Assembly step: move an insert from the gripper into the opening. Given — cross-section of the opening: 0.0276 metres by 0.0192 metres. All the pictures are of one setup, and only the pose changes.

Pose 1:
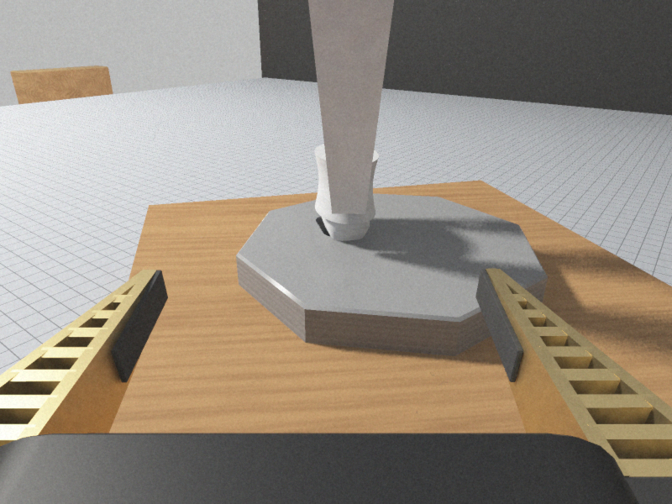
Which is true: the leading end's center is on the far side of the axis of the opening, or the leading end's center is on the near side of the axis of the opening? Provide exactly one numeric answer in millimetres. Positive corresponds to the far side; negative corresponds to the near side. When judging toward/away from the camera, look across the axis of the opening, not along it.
-7
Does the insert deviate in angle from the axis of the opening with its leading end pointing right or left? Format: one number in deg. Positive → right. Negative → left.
0
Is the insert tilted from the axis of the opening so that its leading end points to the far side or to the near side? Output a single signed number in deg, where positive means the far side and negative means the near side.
1
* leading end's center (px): [344, 230]

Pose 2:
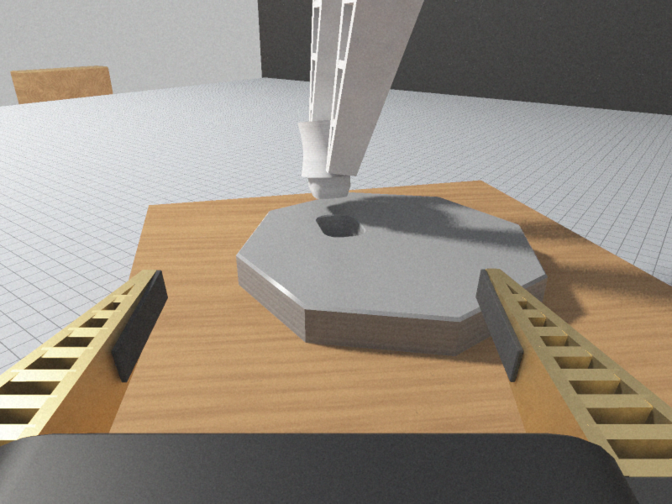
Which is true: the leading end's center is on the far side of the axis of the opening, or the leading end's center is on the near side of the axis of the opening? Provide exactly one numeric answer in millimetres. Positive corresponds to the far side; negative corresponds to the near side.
19
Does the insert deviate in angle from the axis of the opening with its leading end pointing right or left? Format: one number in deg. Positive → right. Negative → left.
4
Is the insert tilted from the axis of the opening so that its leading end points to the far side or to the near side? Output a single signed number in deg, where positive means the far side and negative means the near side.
-12
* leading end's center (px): [329, 195]

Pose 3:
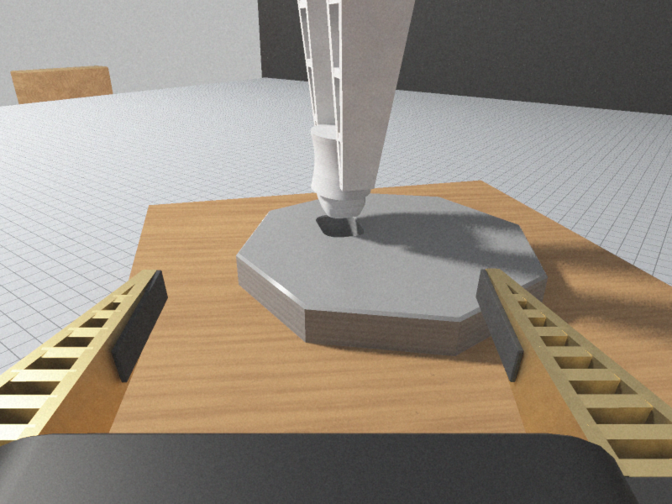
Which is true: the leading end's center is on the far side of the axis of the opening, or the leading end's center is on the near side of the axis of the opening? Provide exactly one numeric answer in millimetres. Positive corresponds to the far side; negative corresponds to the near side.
0
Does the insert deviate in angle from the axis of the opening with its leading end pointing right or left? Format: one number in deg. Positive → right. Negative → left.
0
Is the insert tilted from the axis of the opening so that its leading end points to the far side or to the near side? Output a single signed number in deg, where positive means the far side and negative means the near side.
0
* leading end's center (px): [340, 209]

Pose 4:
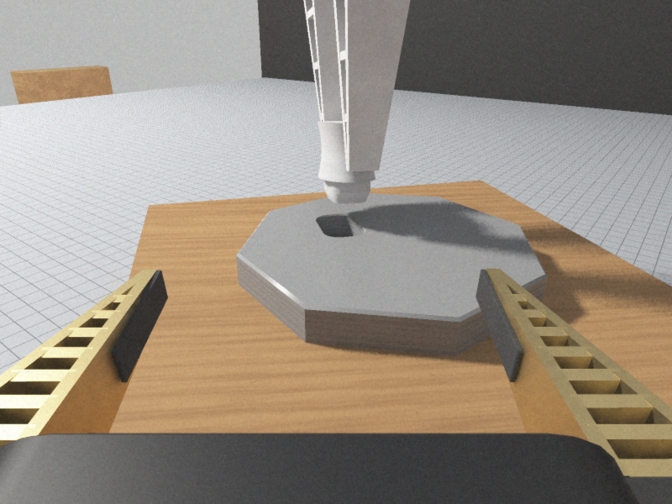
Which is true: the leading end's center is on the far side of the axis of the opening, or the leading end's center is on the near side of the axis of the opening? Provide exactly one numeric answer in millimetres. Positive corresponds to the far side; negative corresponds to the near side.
10
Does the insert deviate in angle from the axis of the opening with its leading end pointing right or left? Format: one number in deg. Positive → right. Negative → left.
1
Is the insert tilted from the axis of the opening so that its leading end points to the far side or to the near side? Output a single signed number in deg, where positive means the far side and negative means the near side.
-9
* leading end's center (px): [346, 199]

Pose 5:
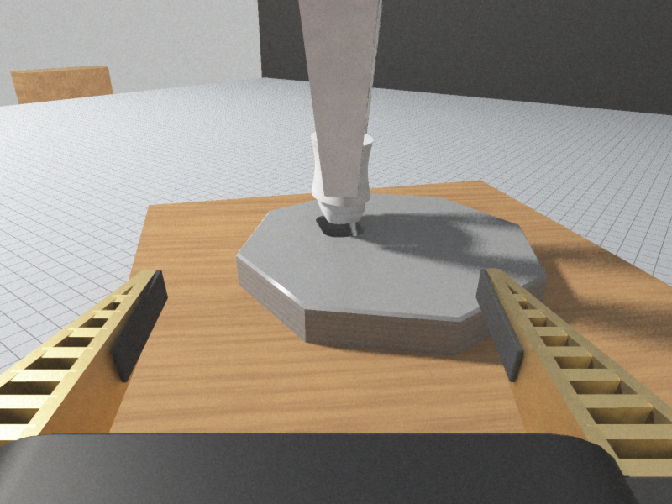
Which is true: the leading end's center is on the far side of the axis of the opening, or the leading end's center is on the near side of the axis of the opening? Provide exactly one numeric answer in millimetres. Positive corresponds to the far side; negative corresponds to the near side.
0
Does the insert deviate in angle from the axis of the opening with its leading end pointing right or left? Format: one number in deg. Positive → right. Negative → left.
0
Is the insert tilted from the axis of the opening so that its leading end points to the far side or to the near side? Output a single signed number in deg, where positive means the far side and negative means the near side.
0
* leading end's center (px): [340, 214]

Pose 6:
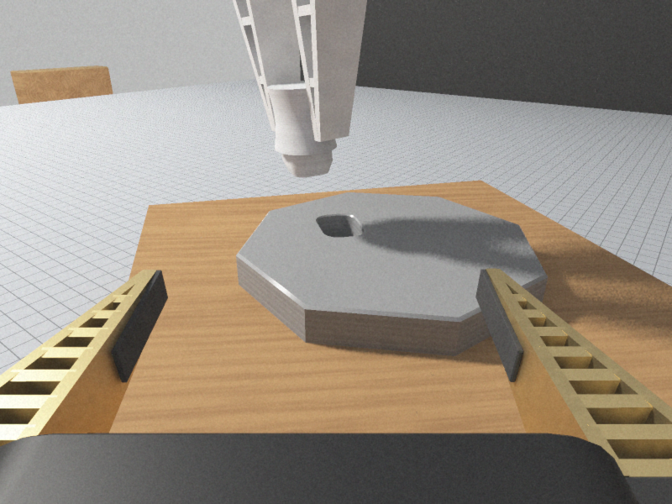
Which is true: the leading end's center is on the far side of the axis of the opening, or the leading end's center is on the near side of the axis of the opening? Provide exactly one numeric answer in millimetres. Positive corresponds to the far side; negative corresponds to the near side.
-2
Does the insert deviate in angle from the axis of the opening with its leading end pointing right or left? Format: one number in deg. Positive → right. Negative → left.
5
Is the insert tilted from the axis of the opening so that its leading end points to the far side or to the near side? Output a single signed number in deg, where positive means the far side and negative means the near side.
-2
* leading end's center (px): [307, 170]
